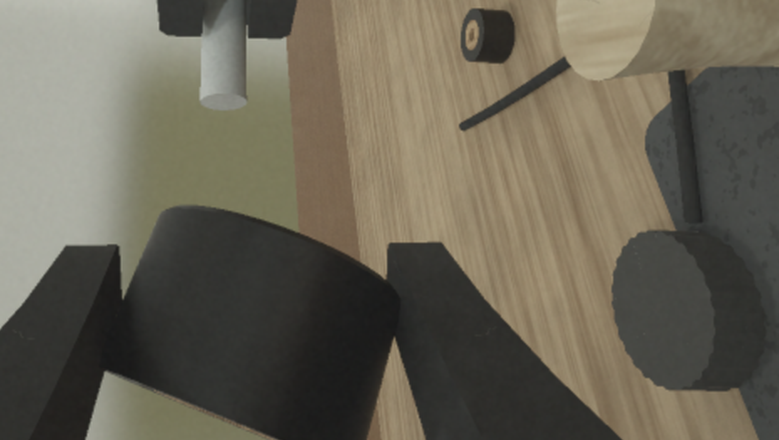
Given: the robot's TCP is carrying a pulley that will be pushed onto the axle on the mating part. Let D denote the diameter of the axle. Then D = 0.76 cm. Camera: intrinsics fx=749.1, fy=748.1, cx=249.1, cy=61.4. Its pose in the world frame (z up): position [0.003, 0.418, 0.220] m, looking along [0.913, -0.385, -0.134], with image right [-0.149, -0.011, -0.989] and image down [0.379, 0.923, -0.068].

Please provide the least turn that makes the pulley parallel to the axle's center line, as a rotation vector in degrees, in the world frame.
[-21, -1, 0]
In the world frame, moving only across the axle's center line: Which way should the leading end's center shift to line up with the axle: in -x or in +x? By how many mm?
+x, 12.8 mm
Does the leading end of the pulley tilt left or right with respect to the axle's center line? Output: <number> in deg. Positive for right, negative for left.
20.6
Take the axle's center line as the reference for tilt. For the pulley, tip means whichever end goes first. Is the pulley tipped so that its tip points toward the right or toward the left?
Its tip points toward the right.
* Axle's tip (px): (223, 102)
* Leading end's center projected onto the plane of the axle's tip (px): (274, 73)
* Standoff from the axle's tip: 27.0 mm
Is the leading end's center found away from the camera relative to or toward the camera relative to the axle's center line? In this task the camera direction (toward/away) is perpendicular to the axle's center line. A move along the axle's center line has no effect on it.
Toward
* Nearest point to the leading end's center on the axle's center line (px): (222, 272)
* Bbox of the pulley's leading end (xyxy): [161, 202, 403, 308]
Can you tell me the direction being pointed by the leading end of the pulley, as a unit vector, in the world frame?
[0.02, -0.94, -0.34]
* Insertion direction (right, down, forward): [-0.01, -0.91, 0.41]
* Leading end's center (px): (278, 258)
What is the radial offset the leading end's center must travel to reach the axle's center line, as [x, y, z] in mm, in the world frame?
[12.8, 0.5, 6.1]
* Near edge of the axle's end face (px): (222, 93)
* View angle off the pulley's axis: 77.7°
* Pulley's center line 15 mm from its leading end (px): (239, 371)
